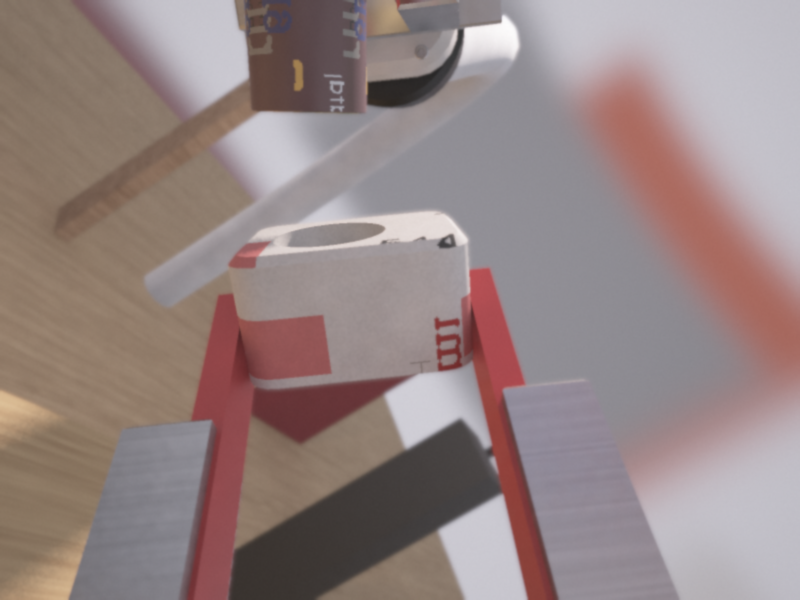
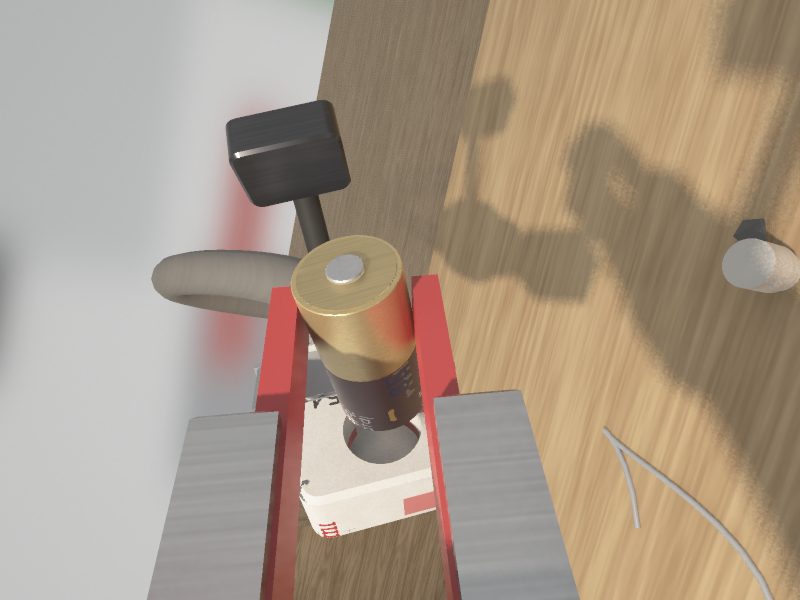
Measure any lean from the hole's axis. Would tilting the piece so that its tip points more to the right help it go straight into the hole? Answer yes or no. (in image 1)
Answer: yes
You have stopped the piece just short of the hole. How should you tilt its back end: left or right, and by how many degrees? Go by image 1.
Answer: Left, 6°
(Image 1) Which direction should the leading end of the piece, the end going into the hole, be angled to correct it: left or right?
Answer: right
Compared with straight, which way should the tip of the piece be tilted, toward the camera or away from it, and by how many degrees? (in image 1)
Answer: Toward the camera, 2°
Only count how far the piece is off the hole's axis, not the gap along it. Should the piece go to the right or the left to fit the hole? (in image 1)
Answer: It should go to the right.
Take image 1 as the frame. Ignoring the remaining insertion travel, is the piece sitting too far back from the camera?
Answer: Yes.
